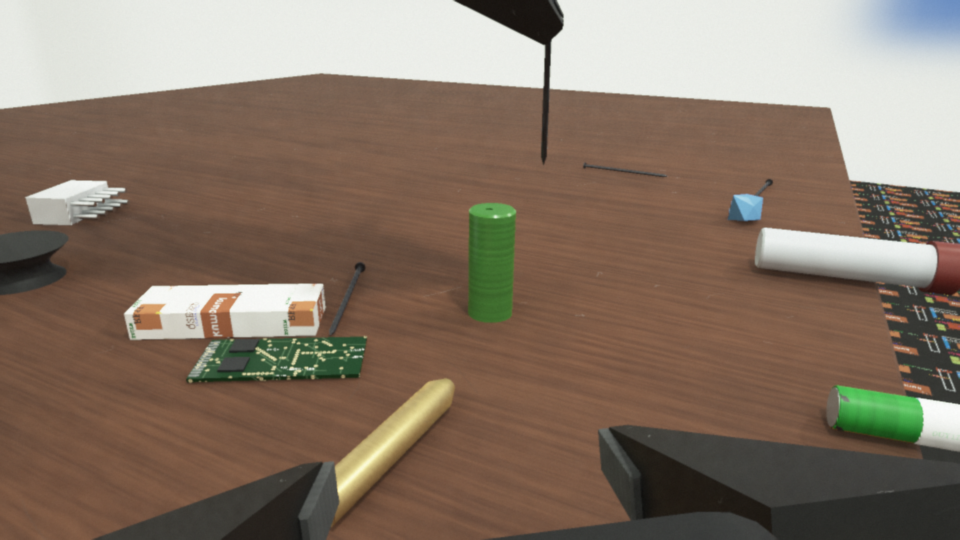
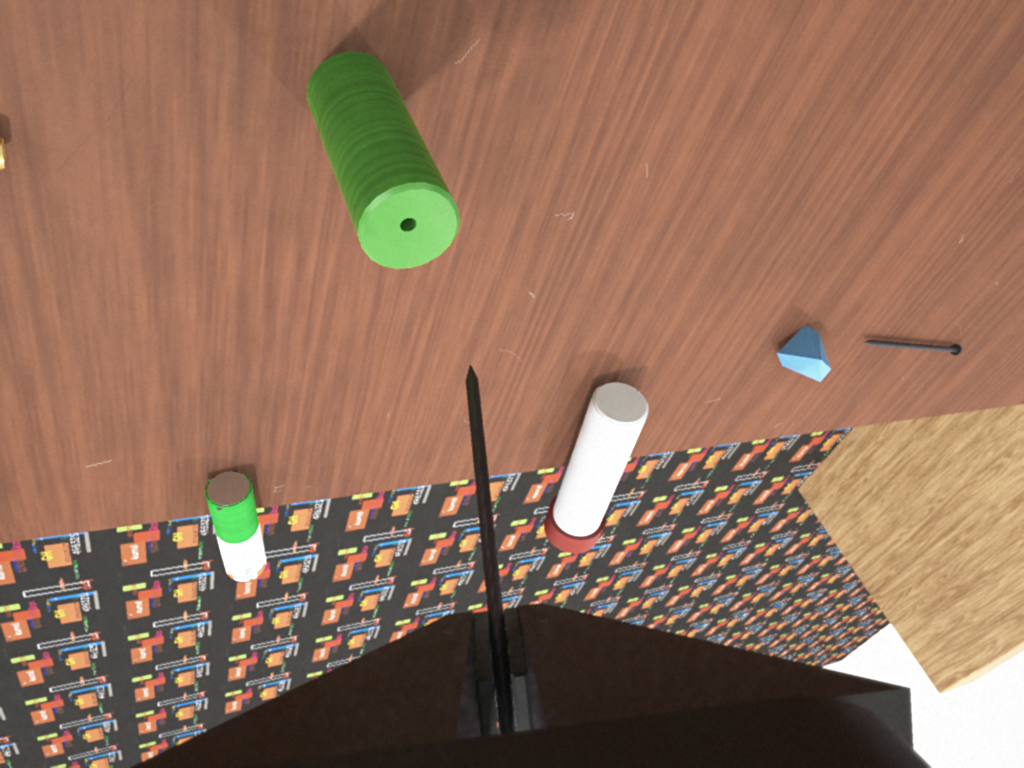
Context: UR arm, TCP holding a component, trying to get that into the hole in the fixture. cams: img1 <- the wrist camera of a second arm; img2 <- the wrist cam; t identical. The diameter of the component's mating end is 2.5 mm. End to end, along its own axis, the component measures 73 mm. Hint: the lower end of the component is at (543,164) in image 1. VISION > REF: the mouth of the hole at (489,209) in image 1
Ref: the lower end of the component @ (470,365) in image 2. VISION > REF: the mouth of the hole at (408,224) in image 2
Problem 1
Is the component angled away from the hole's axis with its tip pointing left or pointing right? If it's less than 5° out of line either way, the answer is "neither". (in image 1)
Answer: neither
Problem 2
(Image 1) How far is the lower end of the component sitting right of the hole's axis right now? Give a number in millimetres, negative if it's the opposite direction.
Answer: +21.9
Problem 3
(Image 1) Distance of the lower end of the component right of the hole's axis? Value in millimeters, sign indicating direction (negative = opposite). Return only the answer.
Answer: +21.9
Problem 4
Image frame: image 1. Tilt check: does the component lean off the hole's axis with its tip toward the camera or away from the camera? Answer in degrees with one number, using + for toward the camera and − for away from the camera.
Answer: -14
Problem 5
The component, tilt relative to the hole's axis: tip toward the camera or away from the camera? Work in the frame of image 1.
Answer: away
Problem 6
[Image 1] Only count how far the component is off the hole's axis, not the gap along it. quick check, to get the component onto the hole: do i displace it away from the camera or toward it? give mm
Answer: toward the camera, 3.0 mm
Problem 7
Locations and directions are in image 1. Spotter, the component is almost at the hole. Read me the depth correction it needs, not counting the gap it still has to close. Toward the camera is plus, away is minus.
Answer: +3.0 mm
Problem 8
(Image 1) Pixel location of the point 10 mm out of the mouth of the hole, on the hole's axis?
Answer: (489,185)
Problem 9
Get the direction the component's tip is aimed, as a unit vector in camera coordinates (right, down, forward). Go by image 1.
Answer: [0.03, 0.80, 0.60]
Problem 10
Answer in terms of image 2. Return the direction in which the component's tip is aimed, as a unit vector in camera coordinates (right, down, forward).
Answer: [-0.11, -0.78, 0.62]
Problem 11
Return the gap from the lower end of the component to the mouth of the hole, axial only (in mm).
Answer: 18.9 mm
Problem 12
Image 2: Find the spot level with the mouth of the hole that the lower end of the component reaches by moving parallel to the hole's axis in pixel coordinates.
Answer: (441,300)
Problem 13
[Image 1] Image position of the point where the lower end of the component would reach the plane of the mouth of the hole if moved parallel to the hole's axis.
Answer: (541,208)
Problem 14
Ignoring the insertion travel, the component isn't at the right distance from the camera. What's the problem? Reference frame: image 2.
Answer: It's too far from the camera.
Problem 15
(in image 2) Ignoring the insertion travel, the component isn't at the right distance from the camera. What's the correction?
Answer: Bring it closer to the camera.
